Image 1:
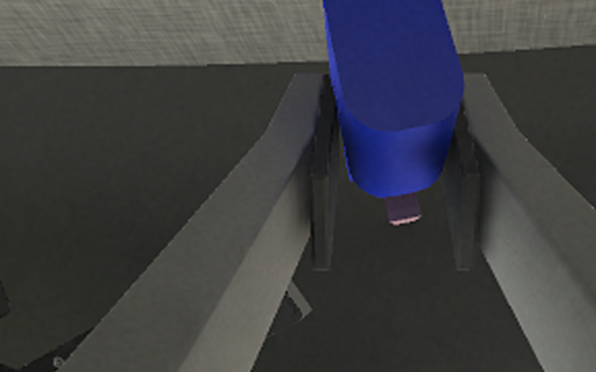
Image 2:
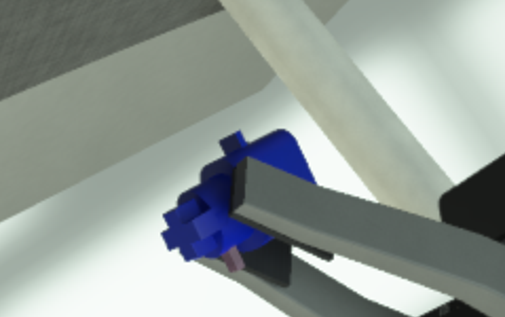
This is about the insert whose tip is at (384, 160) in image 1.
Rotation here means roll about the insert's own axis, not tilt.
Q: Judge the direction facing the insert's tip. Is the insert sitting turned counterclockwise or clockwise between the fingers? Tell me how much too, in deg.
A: Clockwise, 12.0°
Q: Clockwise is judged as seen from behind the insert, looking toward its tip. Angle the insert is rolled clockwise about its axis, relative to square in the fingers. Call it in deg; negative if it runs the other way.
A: -12.0
